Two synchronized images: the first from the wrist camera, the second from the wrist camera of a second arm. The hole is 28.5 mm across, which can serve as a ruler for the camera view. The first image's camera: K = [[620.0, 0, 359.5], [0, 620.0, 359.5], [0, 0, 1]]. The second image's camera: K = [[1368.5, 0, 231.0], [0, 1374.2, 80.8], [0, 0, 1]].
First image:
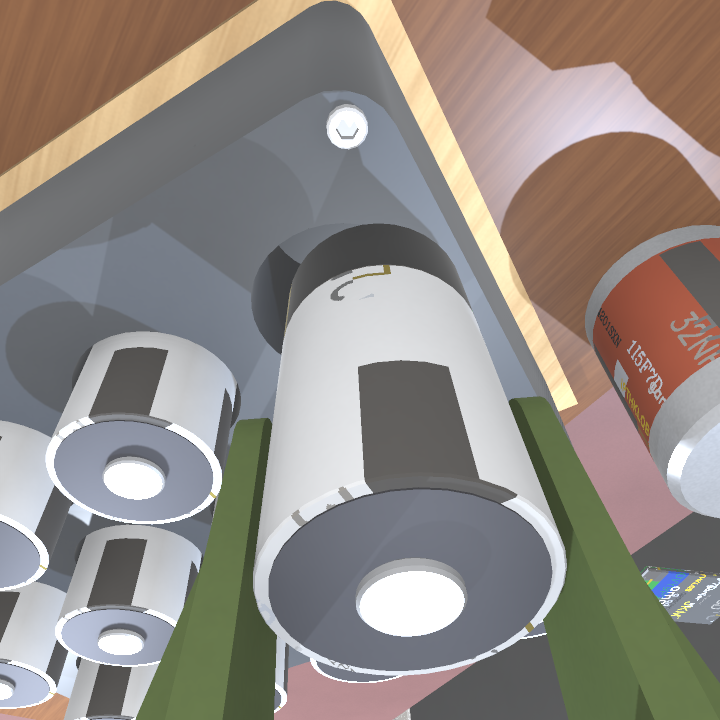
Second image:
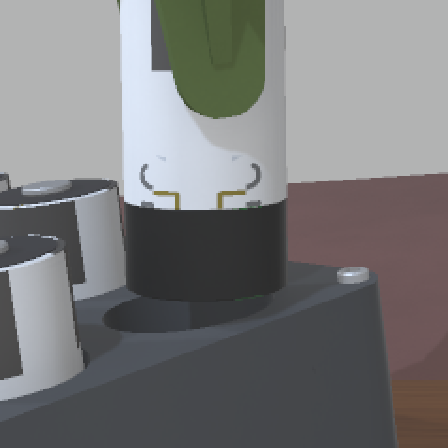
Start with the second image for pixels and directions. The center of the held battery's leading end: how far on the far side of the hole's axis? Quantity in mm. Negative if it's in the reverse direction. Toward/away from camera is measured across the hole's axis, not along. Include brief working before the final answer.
The second image: tip at (207, 285), hole at (188, 306)
The first image: tip at (375, 305), hole at (342, 305)
Let g be the gap along the axis, d the offset away from the second image's camera, and s the offset to the right in the second image
s ≈ 3.5 mm
In the second image it looks 2.9 mm out along the axis: 0.97 g + 0.24 d = 2.9
In the first image it looks 5.0 mm across the axis (right is positive): -0.98 d + 0.18 s = 5.0
Solving: g = 4.1 mm, d = -4.5 mm
So: -4.5

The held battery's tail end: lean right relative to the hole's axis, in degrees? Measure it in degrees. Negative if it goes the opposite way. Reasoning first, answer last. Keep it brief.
Tip at (207, 285)
20 mm back along its center line: (205, 161)
If it were straight, that would be at (191, 162)
The difference has a component of 13.9 px right
At about 6.29 px/mm, that's 13.9 / 6.29 = 2.2 mm
Its tail end leans asin(2.2 / 20) = 6° that way, so its tip points left
So: 6

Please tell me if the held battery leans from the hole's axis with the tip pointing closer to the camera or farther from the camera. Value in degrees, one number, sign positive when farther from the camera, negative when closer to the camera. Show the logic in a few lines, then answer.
If it were straight, the held battery would be seen about 77° from end-on
It's seen about 79° from end-on
Its tail end leans 79 - 77 = 2° farther from the camera, so its tip points closer to the camera
So: -2
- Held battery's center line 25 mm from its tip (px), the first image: (388, 406)
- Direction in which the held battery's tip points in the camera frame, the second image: [0.02, 1.00, 0.05]
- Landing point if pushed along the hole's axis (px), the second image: (210, 310)
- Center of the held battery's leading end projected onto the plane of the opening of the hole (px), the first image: (374, 290)
